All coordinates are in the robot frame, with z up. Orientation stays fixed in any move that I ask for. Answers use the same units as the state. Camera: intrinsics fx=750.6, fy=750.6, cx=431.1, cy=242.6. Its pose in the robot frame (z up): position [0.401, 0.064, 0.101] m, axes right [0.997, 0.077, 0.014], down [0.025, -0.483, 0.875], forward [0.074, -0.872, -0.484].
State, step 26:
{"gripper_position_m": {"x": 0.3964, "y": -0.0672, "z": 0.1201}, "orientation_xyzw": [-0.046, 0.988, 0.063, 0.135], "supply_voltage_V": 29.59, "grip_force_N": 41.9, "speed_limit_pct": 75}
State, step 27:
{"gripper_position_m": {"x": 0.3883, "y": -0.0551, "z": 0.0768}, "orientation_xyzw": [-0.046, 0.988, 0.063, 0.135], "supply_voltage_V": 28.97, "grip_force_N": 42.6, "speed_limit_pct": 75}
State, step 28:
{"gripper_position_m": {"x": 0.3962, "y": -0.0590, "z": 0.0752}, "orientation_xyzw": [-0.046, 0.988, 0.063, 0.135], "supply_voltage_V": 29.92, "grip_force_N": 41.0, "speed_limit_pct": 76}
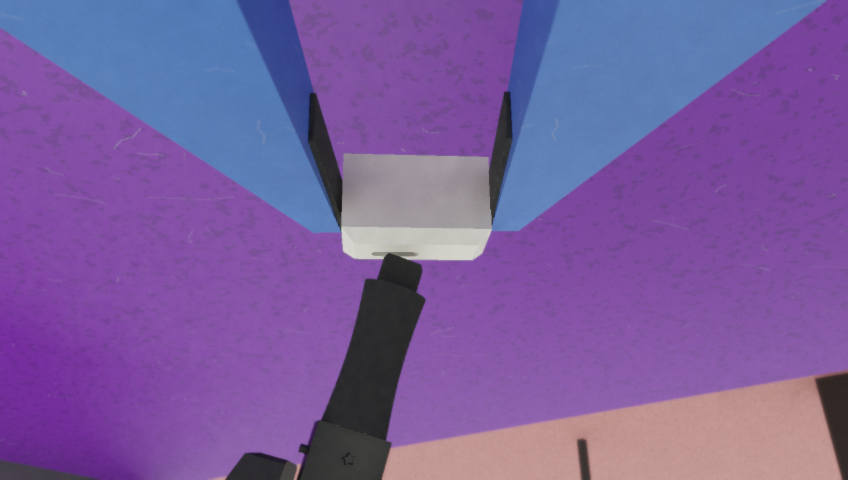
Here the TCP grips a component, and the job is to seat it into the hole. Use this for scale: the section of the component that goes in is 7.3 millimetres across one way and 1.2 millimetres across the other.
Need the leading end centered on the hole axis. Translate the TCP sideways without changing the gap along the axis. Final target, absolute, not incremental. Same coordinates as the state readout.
{"x": 0.3945, "y": -0.0591, "z": 0.0752}
